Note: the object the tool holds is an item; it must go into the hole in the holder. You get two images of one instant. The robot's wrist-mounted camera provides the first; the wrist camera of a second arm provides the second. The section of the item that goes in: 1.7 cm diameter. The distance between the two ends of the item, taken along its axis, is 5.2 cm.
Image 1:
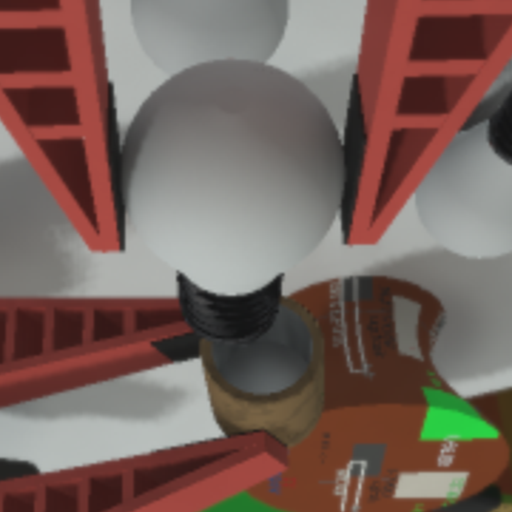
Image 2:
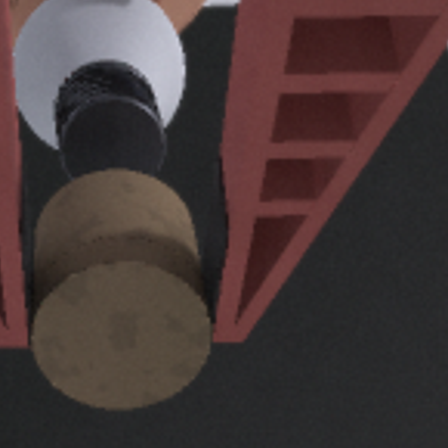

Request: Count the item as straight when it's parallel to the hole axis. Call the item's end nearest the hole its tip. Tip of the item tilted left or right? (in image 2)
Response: Right
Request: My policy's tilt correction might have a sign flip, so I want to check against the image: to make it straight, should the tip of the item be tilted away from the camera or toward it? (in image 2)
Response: The tip should be tilted away from the camera.
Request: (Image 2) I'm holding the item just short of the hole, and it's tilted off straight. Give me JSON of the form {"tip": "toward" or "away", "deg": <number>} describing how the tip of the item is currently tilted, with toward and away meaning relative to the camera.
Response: {"tip": "toward", "deg": 4}
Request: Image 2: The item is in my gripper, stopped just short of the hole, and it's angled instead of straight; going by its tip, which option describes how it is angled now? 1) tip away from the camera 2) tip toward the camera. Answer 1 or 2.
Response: 2
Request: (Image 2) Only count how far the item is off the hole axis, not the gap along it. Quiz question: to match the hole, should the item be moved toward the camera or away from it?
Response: Away from it
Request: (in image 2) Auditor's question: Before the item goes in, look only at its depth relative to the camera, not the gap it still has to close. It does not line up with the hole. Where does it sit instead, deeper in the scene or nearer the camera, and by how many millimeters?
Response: Nearer the camera, 5 mm
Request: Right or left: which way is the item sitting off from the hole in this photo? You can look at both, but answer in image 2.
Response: right
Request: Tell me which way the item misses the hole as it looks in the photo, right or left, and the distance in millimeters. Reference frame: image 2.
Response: Right, 1 millimeter
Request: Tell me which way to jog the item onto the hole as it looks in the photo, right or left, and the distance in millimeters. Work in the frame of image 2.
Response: Left, 1 millimeter
